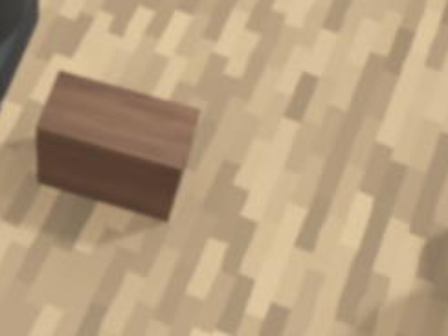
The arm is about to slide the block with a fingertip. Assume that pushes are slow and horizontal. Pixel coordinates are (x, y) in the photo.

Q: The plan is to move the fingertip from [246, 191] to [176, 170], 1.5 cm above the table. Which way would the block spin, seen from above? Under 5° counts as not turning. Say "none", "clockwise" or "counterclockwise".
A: none
